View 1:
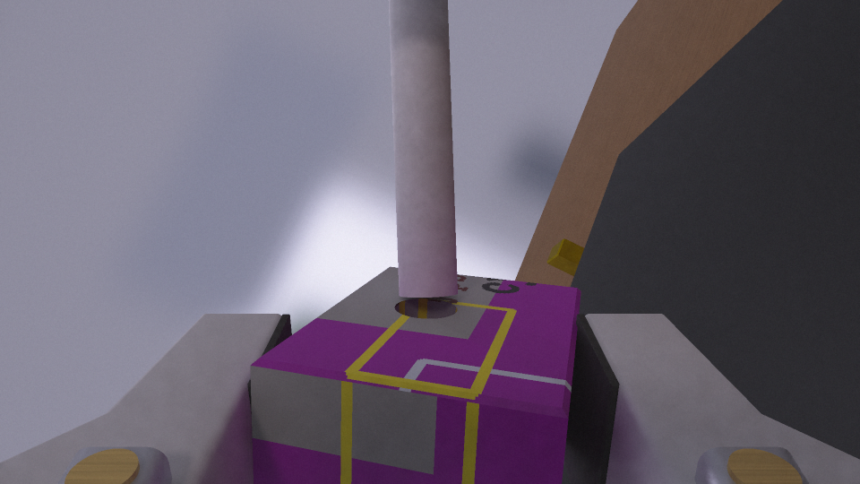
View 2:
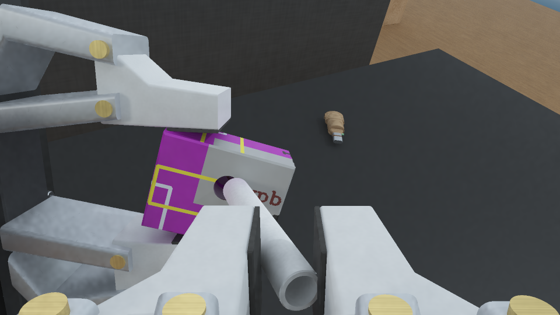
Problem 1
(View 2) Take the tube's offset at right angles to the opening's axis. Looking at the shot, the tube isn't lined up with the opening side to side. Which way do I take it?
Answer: Left

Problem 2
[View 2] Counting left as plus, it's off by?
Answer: -2.5 mm

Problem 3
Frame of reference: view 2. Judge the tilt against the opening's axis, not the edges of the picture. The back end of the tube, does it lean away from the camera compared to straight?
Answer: No

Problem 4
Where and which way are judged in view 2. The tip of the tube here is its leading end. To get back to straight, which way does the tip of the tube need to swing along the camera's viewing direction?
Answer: Toward the camera

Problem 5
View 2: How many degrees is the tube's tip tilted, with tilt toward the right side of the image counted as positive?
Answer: -12°
